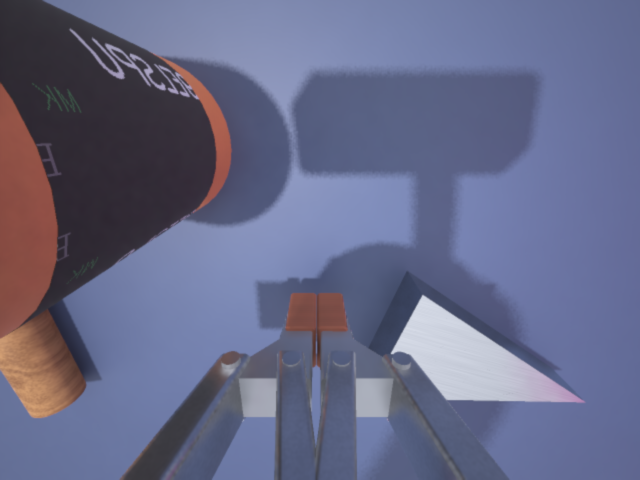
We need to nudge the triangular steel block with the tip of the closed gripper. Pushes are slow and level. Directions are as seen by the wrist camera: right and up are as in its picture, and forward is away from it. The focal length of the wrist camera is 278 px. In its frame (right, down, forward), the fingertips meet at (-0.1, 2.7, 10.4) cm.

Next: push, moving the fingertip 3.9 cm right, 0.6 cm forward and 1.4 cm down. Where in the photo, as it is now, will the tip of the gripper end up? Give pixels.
(417, 343)

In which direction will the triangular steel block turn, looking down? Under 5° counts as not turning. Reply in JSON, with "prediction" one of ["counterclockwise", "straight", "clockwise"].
{"prediction": "straight"}

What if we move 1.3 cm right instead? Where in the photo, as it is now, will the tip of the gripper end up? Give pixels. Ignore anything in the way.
(352, 311)

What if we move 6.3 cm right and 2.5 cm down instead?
(485, 377)
